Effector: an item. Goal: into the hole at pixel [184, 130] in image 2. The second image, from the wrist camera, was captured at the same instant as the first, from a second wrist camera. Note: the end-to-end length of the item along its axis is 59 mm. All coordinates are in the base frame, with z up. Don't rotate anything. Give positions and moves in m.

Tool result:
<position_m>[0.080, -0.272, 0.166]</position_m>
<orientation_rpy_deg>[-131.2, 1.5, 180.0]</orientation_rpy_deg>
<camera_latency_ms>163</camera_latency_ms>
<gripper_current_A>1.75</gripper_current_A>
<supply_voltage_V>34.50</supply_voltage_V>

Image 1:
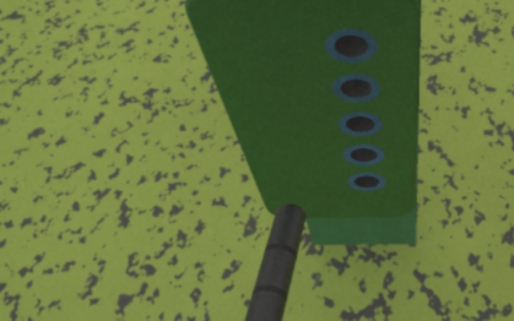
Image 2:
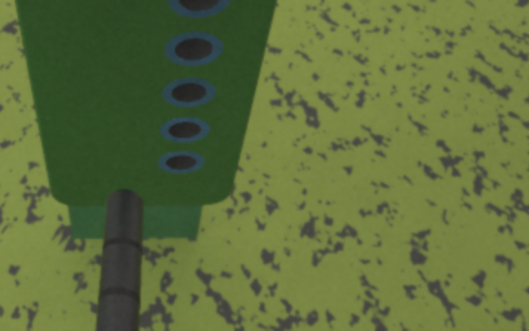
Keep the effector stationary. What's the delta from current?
[0.000, 0.000, 0.000]
